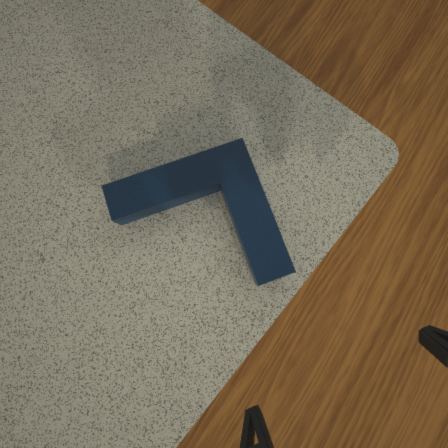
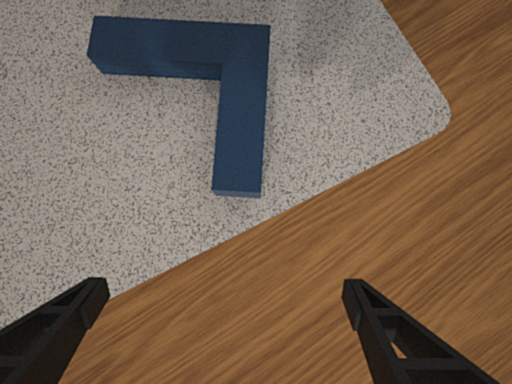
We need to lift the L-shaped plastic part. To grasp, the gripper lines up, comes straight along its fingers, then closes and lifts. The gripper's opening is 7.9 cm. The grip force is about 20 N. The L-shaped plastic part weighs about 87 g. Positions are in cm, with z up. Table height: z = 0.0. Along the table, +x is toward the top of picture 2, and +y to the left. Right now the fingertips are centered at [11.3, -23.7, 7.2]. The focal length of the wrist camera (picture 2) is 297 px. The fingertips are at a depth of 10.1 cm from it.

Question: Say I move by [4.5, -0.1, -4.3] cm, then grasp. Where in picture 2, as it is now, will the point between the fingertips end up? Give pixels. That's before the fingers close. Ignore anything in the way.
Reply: [236, 183]

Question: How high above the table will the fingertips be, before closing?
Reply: 2.9 cm

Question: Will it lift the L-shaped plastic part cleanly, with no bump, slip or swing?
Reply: No.

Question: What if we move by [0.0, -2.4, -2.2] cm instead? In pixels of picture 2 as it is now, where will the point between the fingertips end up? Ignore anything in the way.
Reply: [288, 280]

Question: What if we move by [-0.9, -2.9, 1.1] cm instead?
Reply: [320, 323]

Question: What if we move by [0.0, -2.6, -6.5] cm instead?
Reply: [284, 271]

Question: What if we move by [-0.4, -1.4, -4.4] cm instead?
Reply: [264, 283]

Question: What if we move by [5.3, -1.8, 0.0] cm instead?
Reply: [275, 139]

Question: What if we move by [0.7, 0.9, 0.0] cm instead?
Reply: [199, 265]

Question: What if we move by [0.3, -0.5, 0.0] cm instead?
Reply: [240, 279]
